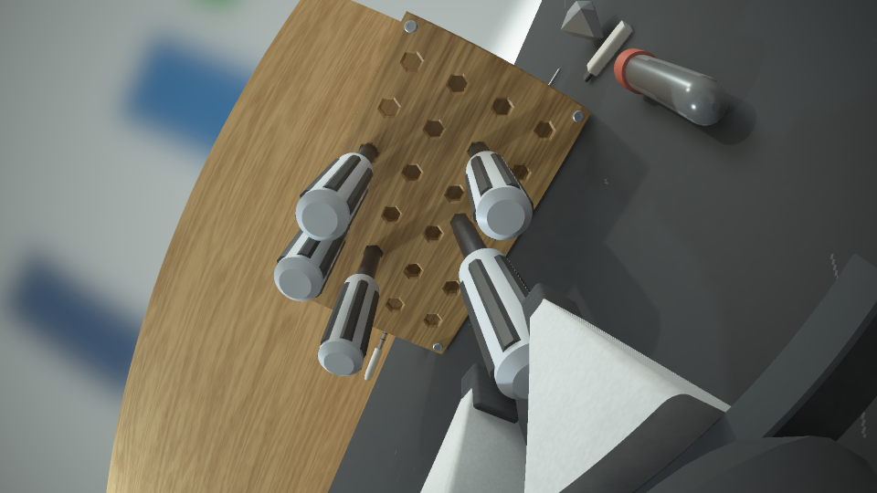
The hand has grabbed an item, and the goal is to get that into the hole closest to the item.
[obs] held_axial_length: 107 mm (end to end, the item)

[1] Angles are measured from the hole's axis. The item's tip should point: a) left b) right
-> b

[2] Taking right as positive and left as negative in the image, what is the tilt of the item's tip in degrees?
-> -7.1°

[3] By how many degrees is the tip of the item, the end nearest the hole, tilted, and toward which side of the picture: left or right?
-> 7.1° to the left
